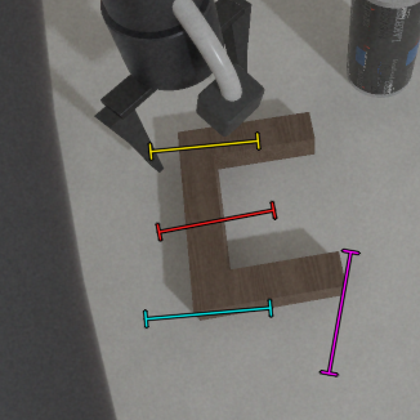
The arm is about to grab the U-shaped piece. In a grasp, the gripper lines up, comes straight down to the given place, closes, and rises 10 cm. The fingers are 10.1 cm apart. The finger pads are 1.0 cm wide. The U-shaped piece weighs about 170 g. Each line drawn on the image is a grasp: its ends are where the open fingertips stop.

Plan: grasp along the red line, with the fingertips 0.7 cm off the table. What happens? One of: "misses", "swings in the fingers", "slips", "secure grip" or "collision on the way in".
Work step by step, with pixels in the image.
Open fingertips: (159, 232) and (273, 210)
Way in: clear.
The fingers overlap it by 1.9 cm from their tips.
Width at the pads: 2.9 cm
Once gripped, the pads press on it head-on.
Weight: about 170 g
Center of mass: (241, 213), 3.2 cm horizontally from the middle of where it's gripped
The pads can hold that.
Answer: secure grip
